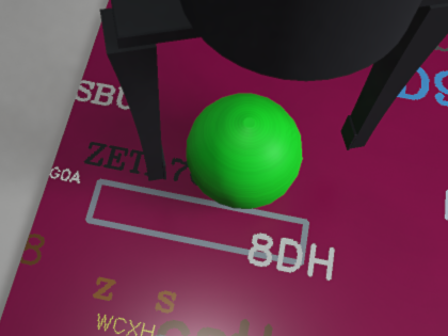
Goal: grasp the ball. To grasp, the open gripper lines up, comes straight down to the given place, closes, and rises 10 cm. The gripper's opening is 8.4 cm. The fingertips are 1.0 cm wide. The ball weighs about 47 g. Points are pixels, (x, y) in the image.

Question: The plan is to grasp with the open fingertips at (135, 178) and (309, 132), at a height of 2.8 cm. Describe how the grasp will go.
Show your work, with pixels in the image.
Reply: Way in: clear.
The fingers overlap it by 2.6 cm from their tips.
Width at the pads: 5.2 cm
Once gripped, the pads press on it head-on.
Weight: about 47 g
Center of mass: (243, 151), 0.1 cm horizontally from the middle of where it's gripped
The pads can hold that.
Answer: It's held firmly, and lifts cleanly.
